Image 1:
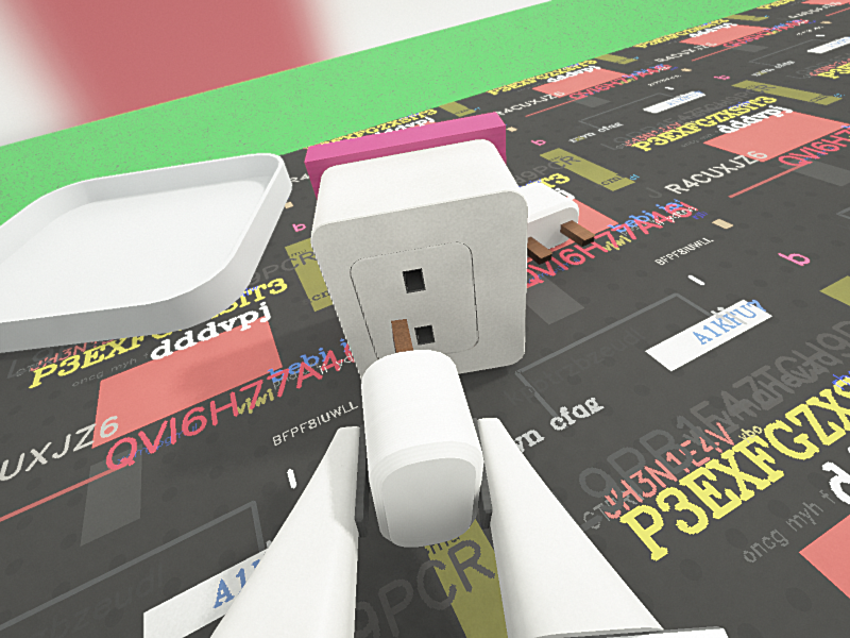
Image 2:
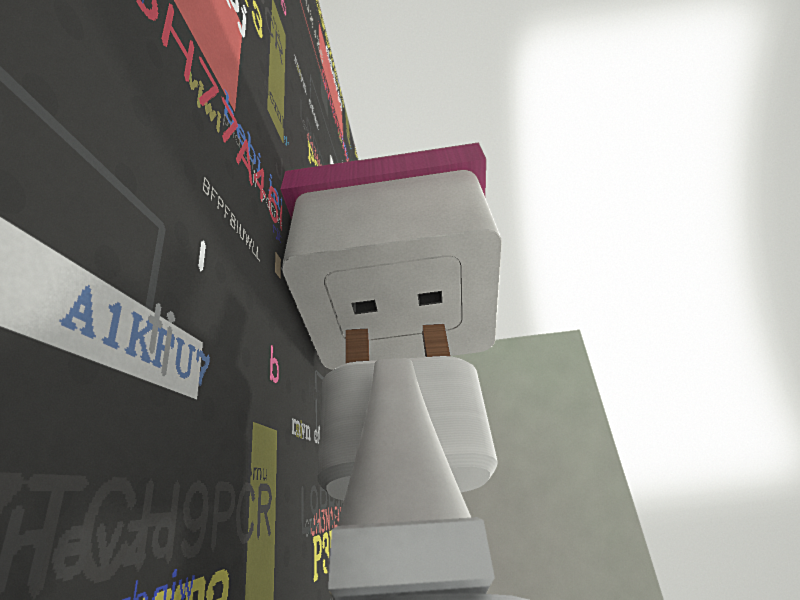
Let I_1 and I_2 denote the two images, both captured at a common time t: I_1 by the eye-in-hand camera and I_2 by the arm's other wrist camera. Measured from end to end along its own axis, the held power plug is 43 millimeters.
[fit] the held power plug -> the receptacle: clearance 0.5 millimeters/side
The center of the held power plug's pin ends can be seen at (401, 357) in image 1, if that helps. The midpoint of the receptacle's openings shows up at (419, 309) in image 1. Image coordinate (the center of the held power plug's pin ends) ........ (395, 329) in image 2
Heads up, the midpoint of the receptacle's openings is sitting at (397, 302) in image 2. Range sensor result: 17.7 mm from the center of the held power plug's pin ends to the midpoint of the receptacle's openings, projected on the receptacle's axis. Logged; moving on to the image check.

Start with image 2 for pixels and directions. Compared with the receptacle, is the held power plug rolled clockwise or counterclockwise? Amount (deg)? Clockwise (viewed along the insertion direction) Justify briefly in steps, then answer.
Across its tip, its midline runs from (346, 332) to (443, 326)
Matched to the receptacle, that would run from (347, 336) to (443, 323)
So it's rolled about 7° clockwise
=> 7 degrees clockwise
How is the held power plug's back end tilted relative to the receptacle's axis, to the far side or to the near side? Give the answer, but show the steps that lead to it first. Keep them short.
Tip at (395, 329)
10 mm back along its center line: (397, 358)
If it were straight, that would be at (397, 357)
The difference has a component of 1.6 px to the far side
At about 2.24 px/mm, that's 1.6 / 2.24 = 0.7 mm
Its back end leans asin(0.7 / 10) = 4° that way, so its tip points to the near side
=> far side
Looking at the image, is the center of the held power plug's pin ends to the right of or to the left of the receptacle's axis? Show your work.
Tip at (395, 329), receptacle at (397, 302)
Gap along the axis ≈ 17.7 mm
Pushed straight in, it lands at (392, 288)
Its miss has a component of 4.0 px left
Scale that way ≈ 3.07 px/mm
Offset = 4.0 / 3.07 = 1.3 mm
=> left
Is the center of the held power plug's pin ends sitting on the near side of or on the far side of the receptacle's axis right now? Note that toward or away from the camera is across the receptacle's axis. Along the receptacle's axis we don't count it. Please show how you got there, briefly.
Image 2: tip at (395, 329), receptacle at (397, 302)
Image 1: tip at (401, 357), receptacle at (419, 309)
Let g be the gap along the axis, d the offset away from image 2's camera, and s the offset to the right in image 2
s ≈ -1.3 mm
In image 2 it looks 7.7 mm out along the axis: 0.71 g + 0.71 d = 7.7
In image 1 it looks -6.7 mm across the axis (right is positive): 1.0 d + 0.03 s = -6.7
Solving: g = 17.5 mm, d = -6.7 mm
=> near side
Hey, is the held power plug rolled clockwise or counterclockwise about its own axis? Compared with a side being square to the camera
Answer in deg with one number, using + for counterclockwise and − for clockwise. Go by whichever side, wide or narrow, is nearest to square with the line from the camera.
-3
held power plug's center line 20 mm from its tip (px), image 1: (412, 415)
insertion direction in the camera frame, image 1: [-0.10, -0.67, 0.74]
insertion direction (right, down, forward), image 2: [-0.06, -0.71, 0.70]
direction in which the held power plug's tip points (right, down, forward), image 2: [-0.08, -0.76, 0.65]
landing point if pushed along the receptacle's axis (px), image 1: (398, 315)
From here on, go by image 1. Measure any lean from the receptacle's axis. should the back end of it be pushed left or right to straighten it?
left
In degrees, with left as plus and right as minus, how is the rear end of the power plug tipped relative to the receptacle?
-4°
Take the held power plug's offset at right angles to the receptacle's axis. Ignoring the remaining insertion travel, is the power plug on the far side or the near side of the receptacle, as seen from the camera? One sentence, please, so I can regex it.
It is on the far side.
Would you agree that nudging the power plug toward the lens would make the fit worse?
No
